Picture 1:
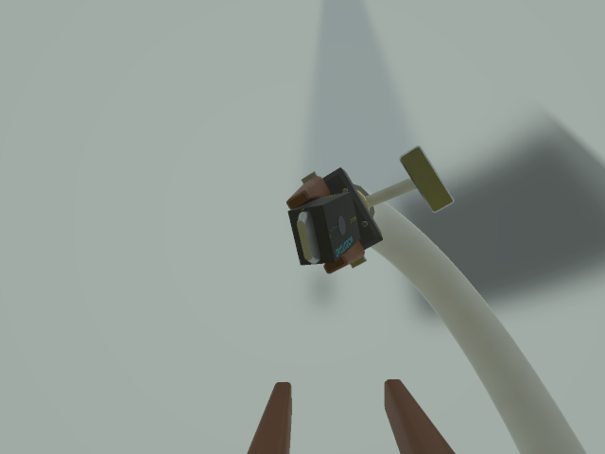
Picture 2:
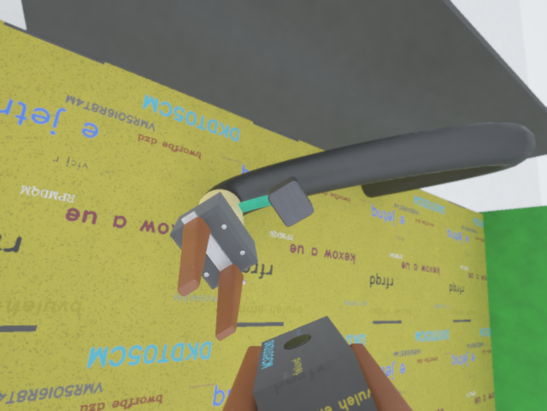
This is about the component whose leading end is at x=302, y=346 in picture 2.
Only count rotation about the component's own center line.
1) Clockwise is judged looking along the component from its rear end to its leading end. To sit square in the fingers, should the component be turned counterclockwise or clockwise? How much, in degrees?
Clockwise, 20°
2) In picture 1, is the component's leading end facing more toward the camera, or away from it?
Toward
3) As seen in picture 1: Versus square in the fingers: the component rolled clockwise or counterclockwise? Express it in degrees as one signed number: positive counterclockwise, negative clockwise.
-20
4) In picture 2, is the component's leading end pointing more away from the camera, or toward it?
Away
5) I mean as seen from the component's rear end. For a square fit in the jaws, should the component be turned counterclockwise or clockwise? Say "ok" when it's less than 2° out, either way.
Clockwise
